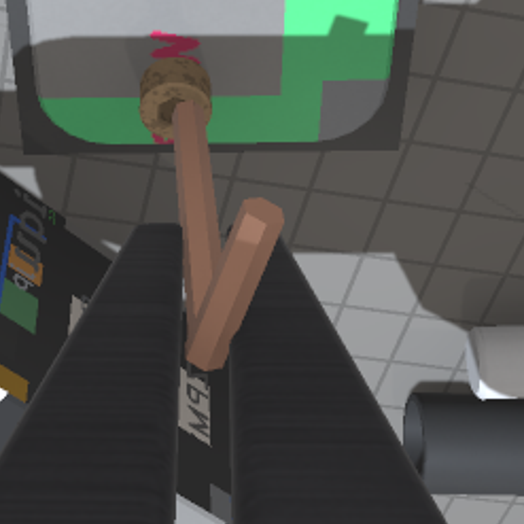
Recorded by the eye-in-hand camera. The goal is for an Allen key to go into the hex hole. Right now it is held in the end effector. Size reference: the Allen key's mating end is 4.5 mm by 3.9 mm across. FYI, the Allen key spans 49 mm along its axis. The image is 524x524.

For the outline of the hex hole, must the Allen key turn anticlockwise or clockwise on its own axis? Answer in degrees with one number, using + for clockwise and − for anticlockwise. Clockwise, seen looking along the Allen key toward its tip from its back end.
-19
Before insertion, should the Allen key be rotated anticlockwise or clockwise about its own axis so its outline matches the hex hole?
Anticlockwise
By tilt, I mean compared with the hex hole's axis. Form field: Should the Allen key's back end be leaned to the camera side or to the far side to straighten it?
The back end should be leaned 9° to the far side.
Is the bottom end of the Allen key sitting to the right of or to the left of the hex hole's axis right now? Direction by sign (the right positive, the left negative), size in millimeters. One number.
2
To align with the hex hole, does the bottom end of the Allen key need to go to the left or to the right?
Left
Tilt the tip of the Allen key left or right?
Right
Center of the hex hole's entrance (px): x=175, y=113
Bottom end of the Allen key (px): x=187, y=112
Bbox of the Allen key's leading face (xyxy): [172, 99, 202, 125]
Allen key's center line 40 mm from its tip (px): x=206, y=296
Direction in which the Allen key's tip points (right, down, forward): [-0.05, -0.44, 0.90]
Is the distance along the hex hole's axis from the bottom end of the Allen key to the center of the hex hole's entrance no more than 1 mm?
Yes
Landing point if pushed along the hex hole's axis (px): x=187, y=110
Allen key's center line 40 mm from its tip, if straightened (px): x=191, y=340
